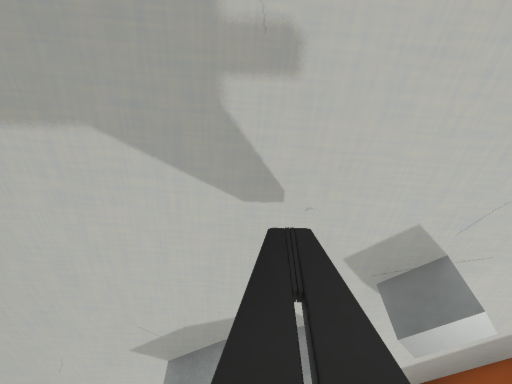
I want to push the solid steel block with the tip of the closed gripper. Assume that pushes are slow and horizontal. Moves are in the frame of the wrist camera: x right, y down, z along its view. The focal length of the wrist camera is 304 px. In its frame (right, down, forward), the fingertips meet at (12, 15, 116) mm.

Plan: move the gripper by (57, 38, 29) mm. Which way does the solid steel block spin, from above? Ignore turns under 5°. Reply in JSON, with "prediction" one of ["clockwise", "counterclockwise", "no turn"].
{"prediction": "counterclockwise"}

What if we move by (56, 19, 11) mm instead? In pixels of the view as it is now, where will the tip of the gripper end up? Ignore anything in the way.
(419, 273)

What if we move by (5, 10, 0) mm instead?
(303, 257)

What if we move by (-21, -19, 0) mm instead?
(232, 182)

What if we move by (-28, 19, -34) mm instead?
(196, 318)

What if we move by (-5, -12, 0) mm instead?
(276, 199)
